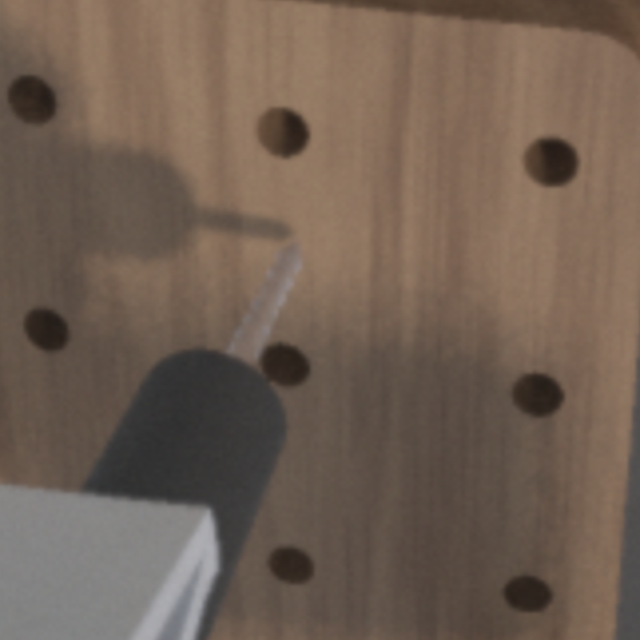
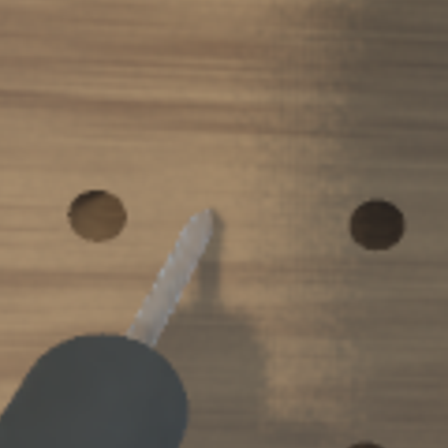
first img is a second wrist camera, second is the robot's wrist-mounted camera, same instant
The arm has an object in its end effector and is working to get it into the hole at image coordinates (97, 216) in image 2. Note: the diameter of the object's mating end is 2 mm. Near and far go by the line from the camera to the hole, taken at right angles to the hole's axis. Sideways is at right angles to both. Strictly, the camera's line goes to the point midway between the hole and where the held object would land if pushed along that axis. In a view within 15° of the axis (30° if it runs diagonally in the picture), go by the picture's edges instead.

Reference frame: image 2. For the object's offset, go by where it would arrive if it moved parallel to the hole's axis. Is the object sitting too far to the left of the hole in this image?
No
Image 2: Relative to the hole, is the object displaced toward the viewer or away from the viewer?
Toward the viewer
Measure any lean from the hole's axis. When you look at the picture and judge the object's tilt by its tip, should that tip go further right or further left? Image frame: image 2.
The tip should go further left.
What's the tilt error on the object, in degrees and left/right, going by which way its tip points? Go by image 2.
3° right
